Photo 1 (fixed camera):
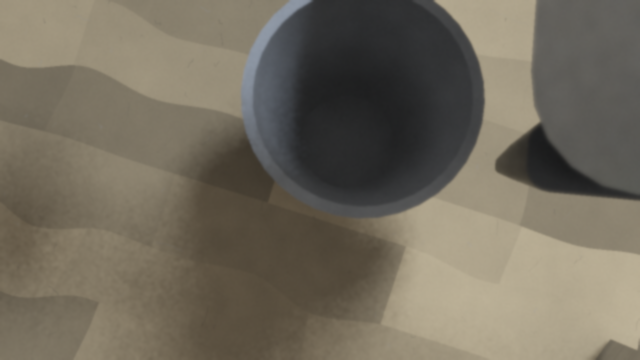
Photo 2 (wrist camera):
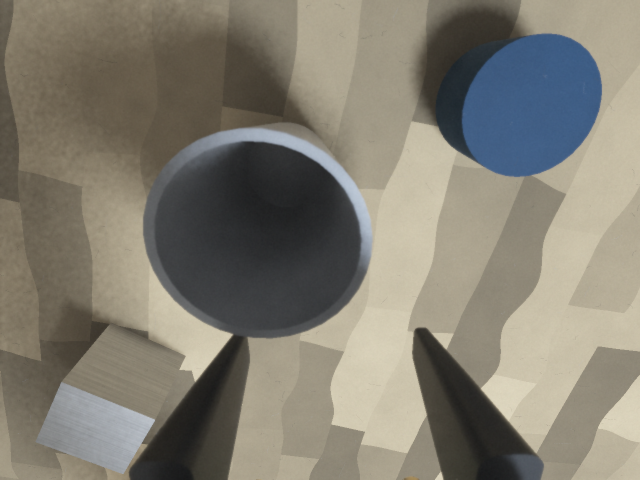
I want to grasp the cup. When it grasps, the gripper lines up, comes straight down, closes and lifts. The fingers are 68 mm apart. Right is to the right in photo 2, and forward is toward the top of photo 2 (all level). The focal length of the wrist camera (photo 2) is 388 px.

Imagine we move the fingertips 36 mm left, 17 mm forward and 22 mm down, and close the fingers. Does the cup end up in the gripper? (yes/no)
no
